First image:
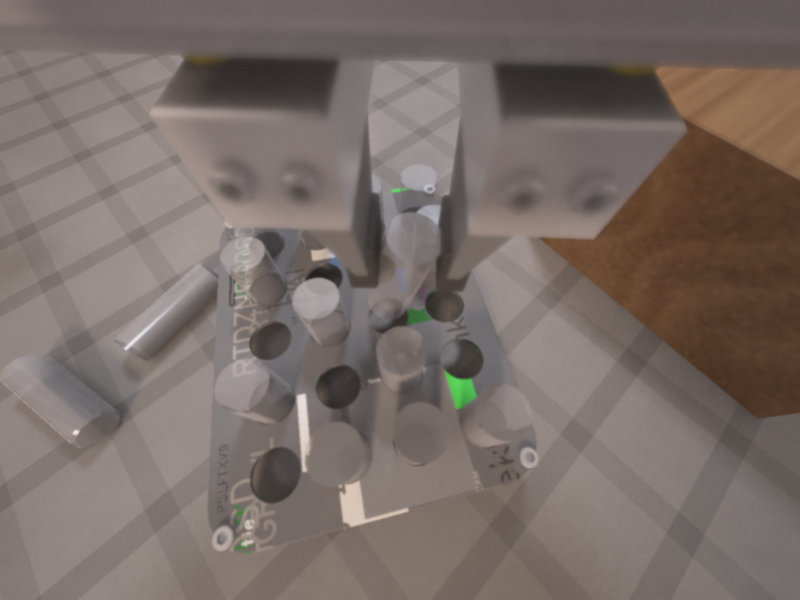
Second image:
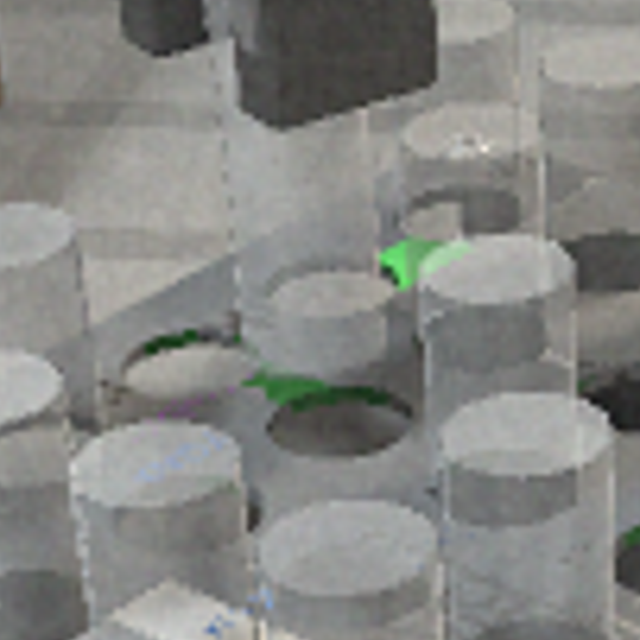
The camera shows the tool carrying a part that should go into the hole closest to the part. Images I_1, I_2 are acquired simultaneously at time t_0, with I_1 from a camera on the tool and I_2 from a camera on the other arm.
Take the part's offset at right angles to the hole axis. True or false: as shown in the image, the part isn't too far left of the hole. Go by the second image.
False
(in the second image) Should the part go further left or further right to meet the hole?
right
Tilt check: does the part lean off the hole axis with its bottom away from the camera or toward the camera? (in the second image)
Toward
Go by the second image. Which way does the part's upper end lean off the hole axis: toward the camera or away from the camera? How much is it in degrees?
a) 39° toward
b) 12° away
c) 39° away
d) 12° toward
b
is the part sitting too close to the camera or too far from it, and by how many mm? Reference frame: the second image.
too close to the camera, 1.2 mm
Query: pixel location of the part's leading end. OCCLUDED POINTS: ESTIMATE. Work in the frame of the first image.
x=387, y=301
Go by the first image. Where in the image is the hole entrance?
x=388, y=315
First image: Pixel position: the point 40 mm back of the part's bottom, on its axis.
x=412, y=243
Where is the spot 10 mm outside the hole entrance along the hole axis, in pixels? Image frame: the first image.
x=387, y=304
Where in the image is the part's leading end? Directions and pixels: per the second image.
x=317, y=362
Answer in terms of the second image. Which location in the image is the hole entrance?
x=341, y=422
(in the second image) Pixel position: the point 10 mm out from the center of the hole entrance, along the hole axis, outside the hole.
x=333, y=335
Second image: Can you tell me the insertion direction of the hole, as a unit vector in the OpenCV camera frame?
[0.07, 0.80, 0.60]
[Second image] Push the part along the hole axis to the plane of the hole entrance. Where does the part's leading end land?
x=323, y=429
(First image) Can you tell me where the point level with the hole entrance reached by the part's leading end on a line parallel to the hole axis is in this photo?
x=388, y=310
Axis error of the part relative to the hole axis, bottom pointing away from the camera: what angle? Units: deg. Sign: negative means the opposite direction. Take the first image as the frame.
7
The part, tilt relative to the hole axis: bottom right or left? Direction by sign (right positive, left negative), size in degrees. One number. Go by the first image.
-10
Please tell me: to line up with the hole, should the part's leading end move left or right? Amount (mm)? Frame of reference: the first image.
Left, 0.2 mm
